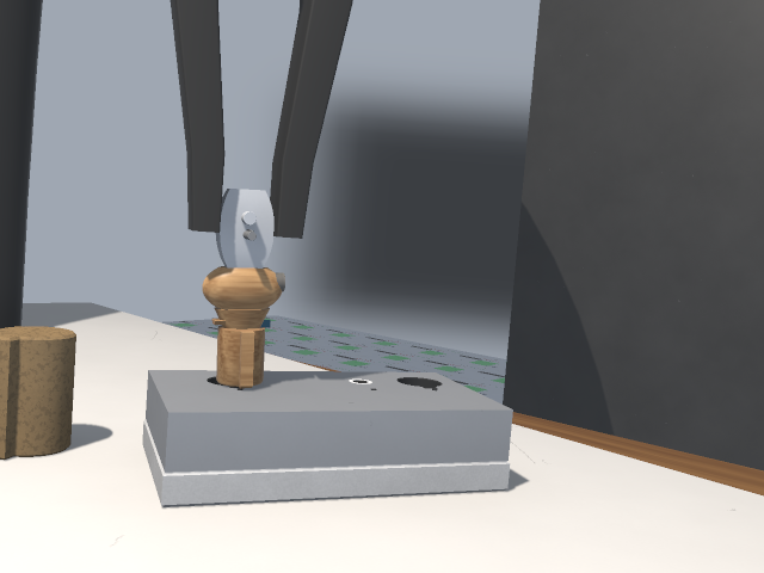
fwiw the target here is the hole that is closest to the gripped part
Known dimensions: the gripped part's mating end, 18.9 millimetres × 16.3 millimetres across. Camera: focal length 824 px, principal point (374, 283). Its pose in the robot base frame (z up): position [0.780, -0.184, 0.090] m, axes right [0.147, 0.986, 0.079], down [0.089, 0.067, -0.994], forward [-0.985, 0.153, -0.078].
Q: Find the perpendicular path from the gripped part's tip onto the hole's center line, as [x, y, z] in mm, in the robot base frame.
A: [-4.9, -2.7, 0.0]

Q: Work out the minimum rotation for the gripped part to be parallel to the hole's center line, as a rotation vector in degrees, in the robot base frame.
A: [-2, -1, 0]

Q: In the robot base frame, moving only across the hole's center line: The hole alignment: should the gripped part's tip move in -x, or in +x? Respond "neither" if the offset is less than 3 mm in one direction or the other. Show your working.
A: Move right ≈ -2.7 mm, along [-0.01, 1.00, 0.00]
Move away from the camera ≈ 4.9 mm, along [-1.00, -0.01, 0.00]
x: -2.7 × -0.01 + 4.9 × -1.0 = -4.9 mm
Answer: -x

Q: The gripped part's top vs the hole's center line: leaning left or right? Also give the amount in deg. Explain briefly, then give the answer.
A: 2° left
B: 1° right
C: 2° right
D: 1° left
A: Tip at (239, 381)
50 mm back along its center line: (244, 238)
If it were straight, that would be at (249, 238)
The difference has a component of 5.0 px left
At about 2.94 px/mm, that's 5.0 / 2.94 = 1.7 mm
Its top leans asin(1.7 / 50) = 2° that way, so its tip points right
Answer: A
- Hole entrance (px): (232, 381)

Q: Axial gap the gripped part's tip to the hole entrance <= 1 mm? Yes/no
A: Yes
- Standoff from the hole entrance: 1.0 mm
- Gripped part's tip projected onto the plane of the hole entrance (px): (239, 384)
